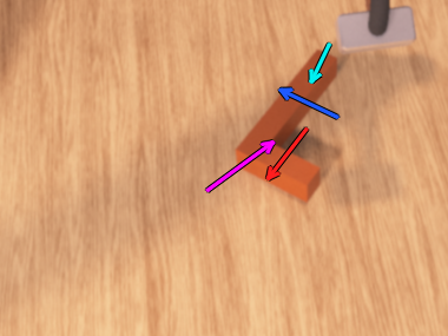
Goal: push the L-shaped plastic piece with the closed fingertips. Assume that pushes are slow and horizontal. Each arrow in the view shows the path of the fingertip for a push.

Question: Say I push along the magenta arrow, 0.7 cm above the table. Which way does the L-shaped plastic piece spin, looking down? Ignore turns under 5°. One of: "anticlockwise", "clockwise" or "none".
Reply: none

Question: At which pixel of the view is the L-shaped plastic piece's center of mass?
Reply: [288, 127]

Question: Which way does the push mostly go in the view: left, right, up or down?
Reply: right

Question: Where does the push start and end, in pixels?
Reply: From [207, 190] to [272, 142]
